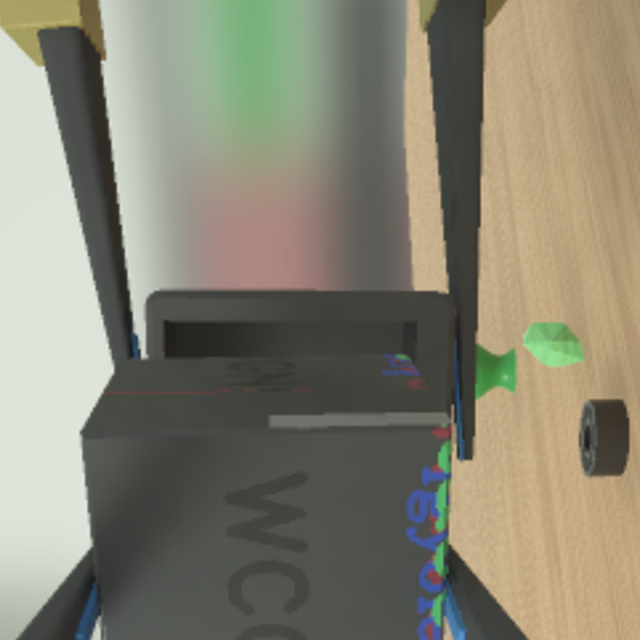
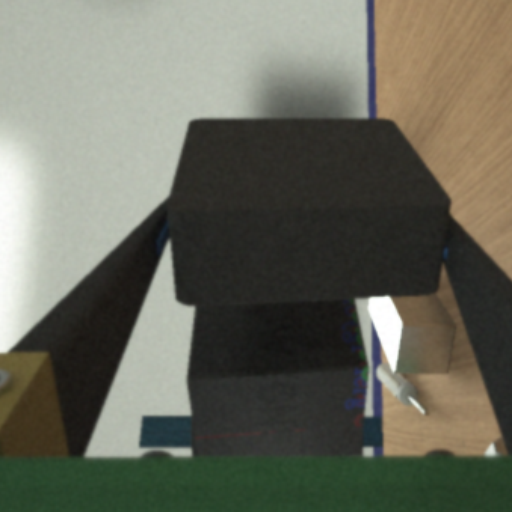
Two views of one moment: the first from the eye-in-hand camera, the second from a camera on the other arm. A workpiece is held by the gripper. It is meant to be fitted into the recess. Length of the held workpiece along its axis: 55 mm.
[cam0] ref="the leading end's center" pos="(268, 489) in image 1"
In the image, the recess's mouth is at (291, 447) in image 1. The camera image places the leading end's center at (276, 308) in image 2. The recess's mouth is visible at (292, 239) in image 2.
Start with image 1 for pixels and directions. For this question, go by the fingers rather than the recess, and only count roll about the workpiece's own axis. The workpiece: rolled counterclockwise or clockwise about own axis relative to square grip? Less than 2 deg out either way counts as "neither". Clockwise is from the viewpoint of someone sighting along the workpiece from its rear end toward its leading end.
neither
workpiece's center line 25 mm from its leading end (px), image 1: (270, 532)
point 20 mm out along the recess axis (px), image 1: (292, 460)
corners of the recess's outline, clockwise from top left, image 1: (162, 320), (416, 321), (410, 564), (171, 565)
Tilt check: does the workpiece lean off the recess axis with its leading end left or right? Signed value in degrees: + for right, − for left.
-1.3
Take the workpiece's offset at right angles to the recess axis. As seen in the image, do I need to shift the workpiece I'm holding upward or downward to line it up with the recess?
upward
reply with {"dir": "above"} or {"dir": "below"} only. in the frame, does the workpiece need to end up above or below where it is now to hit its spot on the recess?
{"dir": "above"}
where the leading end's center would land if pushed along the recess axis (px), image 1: (270, 465)
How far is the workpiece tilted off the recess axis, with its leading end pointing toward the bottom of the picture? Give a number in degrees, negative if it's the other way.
-7.8
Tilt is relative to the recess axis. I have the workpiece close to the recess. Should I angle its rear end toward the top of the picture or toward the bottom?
Top
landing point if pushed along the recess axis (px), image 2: (276, 233)
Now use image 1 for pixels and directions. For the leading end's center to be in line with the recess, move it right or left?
right
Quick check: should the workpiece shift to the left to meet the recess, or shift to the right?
It should shift to the right.
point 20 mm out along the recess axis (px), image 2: (292, 291)
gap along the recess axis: 30.0 mm
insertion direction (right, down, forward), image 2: [0.04, -0.90, -0.44]
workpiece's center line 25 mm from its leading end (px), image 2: (277, 358)
